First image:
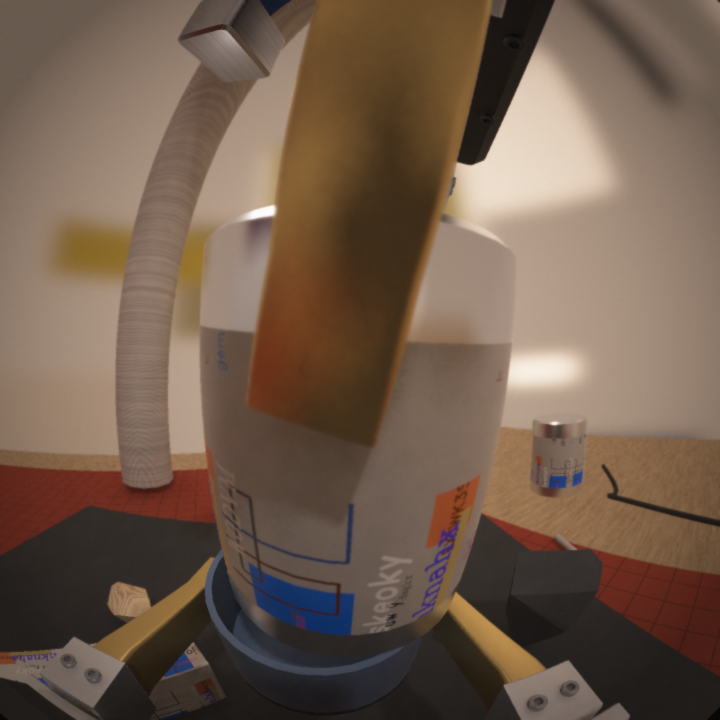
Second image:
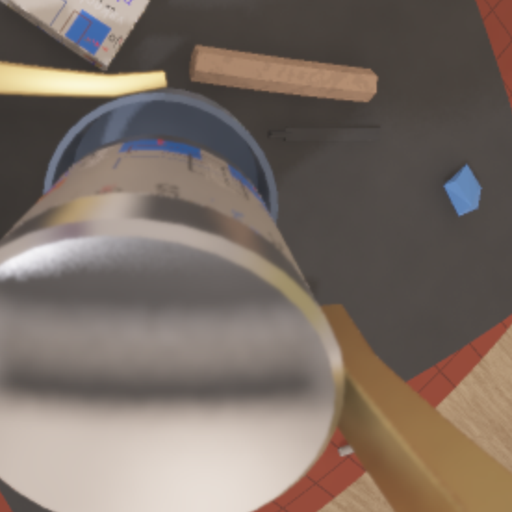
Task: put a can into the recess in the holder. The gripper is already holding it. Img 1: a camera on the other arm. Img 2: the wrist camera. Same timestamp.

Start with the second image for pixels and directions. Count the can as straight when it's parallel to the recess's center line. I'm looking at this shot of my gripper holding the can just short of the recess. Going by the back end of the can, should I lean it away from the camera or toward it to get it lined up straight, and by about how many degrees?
Toward the camera, 2°
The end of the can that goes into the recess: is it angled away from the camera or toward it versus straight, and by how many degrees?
Toward the camera, 2°
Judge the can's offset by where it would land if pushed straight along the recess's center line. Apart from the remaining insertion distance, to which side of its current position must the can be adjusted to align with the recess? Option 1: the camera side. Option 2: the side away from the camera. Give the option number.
1
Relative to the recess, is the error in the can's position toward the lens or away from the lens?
Away from the lens
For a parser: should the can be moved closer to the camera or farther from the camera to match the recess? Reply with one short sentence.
It should be moved closer to the camera.
